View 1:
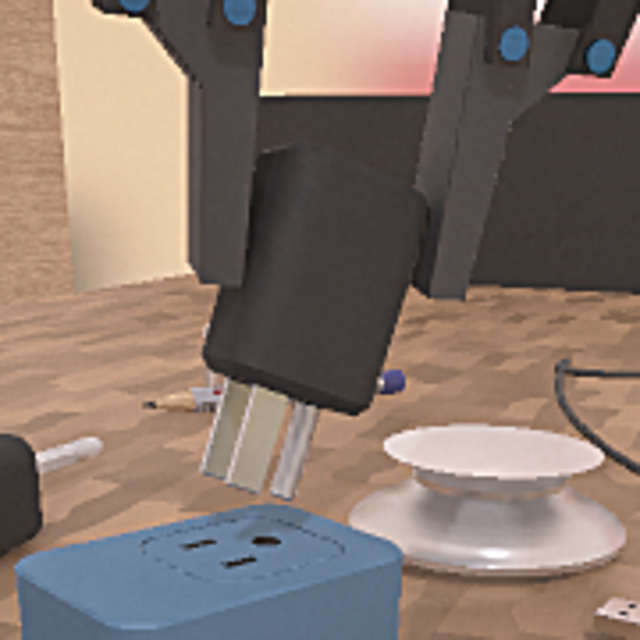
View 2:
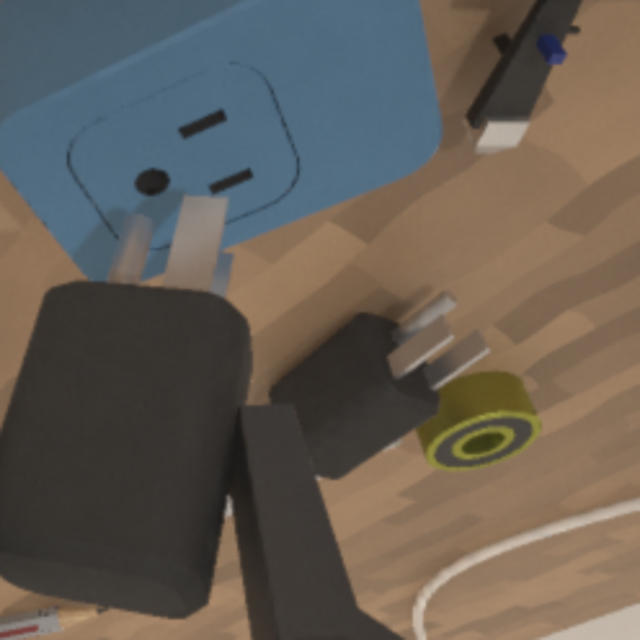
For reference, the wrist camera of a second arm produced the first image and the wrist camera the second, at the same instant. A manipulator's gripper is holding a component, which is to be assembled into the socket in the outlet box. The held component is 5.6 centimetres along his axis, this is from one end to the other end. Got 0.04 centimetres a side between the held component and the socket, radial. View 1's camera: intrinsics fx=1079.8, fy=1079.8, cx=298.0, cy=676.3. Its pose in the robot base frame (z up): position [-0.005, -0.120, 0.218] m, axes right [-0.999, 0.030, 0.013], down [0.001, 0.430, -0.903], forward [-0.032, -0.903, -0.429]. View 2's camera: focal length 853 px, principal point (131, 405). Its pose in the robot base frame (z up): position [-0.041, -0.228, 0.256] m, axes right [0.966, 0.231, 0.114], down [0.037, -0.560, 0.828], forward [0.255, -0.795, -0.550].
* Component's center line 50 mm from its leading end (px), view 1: (336, 211)
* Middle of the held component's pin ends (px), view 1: (253, 490)
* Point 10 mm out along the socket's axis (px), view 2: (196, 212)
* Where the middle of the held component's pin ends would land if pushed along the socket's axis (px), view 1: (253, 543)
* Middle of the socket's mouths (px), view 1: (241, 547)
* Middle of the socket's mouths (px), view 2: (186, 167)
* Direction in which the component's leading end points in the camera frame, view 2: [0.22, -0.88, 0.42]
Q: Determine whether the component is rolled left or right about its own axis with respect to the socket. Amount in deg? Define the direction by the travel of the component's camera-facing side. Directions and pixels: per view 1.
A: Left, 15 degrees
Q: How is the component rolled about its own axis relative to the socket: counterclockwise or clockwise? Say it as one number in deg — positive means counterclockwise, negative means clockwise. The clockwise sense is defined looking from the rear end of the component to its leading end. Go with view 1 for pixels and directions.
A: -15
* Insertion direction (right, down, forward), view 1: [-0.01, 0.90, 0.43]
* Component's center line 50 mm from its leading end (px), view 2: (98, 537)
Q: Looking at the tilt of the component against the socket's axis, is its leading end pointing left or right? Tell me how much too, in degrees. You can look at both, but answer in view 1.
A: Left, 17 degrees
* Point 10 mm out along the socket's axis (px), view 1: (241, 494)
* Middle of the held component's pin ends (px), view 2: (177, 224)
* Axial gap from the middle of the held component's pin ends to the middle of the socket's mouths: 10.1 mm
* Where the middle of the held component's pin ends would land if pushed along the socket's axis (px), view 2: (168, 178)
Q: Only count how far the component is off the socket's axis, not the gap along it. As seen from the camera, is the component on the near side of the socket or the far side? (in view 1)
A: far
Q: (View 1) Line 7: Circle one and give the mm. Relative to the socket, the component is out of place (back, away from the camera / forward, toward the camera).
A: Back, away from the camera, 2.5 mm
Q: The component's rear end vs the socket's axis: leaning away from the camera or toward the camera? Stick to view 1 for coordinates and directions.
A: Away
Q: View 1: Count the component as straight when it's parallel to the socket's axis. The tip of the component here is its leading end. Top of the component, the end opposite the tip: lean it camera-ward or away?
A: Camera-ward
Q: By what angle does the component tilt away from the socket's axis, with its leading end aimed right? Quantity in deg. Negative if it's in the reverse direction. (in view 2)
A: 21
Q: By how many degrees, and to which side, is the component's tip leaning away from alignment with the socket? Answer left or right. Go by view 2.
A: 21 degrees, right
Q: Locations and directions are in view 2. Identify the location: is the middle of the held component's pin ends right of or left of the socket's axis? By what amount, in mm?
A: Left, 3.1 mm
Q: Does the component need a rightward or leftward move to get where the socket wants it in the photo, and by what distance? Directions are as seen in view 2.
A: Rightward, 3.1 mm
